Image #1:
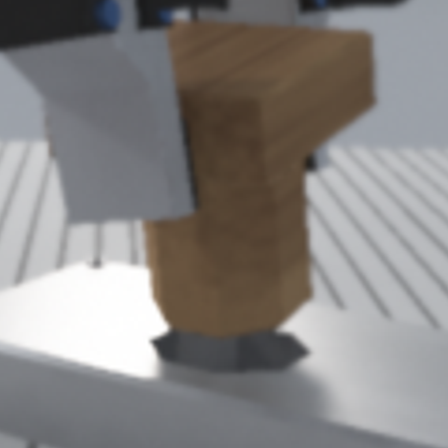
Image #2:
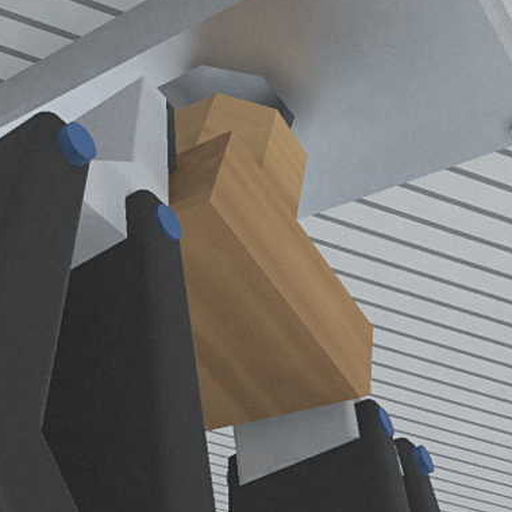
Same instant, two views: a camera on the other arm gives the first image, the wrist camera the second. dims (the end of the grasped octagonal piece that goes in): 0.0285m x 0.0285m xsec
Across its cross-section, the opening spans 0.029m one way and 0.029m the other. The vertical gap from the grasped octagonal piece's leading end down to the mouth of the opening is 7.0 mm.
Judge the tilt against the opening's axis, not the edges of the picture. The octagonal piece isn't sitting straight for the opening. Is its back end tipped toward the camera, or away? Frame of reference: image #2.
Toward
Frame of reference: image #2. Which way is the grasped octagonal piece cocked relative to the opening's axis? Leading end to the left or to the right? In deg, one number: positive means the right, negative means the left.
7
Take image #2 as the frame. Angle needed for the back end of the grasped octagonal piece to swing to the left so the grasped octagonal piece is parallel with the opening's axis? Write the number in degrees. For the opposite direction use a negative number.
-7
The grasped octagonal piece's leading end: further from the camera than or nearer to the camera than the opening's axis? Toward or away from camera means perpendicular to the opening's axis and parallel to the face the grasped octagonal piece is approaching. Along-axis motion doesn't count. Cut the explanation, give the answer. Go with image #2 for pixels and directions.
further
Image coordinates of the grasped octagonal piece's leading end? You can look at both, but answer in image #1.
[230, 303]
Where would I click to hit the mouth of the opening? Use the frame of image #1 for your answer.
[228, 346]
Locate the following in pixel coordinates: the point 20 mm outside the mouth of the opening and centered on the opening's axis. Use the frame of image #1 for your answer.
[231, 240]
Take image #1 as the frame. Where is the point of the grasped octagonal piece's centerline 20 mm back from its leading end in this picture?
[222, 204]
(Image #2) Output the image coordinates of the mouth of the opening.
[219, 123]
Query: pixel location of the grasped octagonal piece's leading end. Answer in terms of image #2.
[232, 154]
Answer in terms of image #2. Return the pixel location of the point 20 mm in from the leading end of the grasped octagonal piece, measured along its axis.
[212, 218]
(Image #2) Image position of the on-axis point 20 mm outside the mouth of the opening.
[209, 196]
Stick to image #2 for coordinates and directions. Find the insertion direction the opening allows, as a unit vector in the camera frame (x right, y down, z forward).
[0.10, -0.71, 0.69]
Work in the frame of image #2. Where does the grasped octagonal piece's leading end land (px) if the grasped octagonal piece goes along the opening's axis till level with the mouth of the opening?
[235, 130]
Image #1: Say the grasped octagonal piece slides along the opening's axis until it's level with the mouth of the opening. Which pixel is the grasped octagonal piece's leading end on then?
[229, 339]
